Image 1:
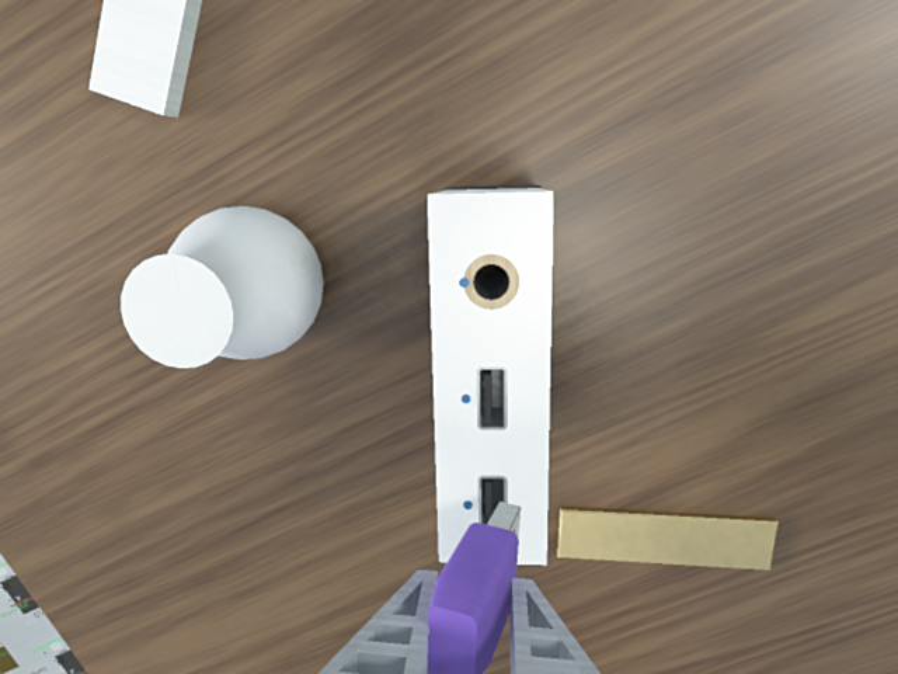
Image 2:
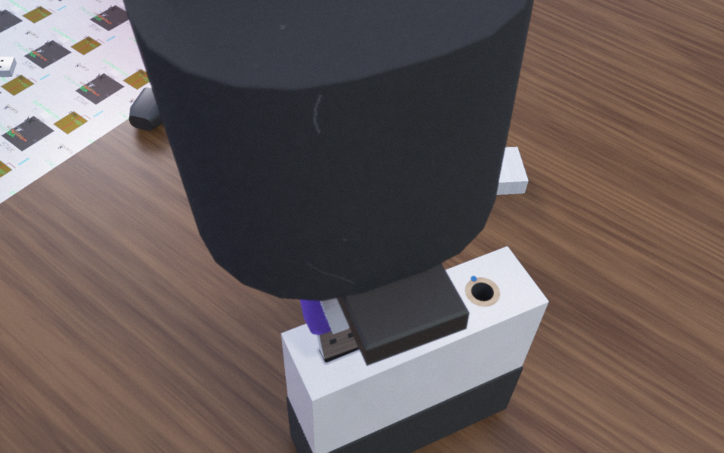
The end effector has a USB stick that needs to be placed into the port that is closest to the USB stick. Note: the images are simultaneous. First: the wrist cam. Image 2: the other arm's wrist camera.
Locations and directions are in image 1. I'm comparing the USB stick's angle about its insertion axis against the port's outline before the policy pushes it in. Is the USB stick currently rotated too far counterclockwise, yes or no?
No.
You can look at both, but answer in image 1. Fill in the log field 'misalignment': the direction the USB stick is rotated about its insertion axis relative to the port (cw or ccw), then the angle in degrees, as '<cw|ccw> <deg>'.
cw 4
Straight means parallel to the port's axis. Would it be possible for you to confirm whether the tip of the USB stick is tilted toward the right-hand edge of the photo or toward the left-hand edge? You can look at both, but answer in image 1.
It is tilted toward the right-hand edge.
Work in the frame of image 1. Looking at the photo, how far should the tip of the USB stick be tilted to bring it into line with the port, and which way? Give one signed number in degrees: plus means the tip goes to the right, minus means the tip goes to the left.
-15°
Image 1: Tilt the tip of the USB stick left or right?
Left
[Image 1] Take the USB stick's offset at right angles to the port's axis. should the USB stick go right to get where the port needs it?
no
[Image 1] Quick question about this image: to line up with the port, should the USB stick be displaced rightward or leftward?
It should be displaced leftward.
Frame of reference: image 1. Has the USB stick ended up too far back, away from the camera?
Yes
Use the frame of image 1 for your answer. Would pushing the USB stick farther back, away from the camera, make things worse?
Yes
